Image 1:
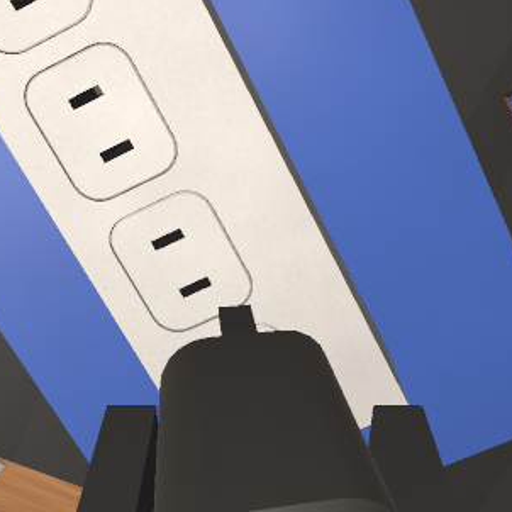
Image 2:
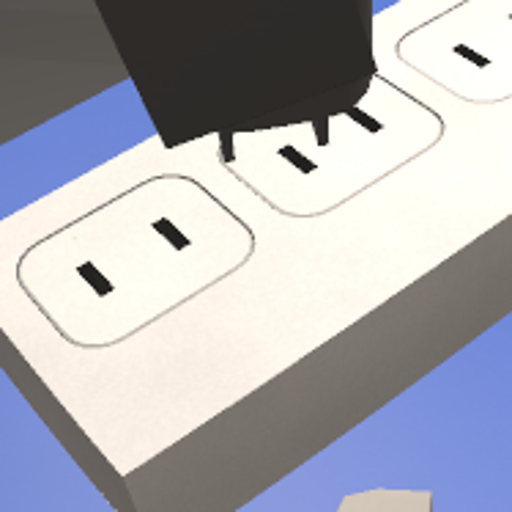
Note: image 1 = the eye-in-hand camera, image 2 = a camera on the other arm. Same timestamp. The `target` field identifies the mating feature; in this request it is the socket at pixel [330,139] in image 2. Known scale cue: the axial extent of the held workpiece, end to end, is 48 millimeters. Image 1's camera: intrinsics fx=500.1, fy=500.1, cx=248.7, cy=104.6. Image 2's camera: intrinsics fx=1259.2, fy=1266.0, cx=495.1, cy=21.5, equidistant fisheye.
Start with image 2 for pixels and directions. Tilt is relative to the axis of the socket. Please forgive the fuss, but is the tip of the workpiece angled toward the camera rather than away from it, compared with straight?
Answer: No

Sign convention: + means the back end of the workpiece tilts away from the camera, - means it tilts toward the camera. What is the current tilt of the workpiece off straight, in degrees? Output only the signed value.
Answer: -8

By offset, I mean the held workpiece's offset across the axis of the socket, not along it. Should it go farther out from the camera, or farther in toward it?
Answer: Farther out from the camera, 13 mm.

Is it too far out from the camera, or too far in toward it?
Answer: Too far in toward the camera, 13 mm.

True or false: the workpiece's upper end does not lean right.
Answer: false

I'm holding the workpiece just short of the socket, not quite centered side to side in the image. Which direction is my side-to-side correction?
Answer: Rightward.

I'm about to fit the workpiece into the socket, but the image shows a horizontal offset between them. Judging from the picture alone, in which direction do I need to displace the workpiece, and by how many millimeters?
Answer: Right, 8 mm.

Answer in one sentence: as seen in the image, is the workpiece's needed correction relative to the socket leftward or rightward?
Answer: Its needed correction is rightward.

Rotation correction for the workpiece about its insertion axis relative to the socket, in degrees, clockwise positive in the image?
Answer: -26

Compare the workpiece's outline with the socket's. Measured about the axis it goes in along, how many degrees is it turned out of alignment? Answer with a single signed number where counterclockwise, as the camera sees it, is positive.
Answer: -26 degrees

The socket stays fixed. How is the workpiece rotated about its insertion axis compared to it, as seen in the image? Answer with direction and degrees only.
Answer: clockwise 26 degrees
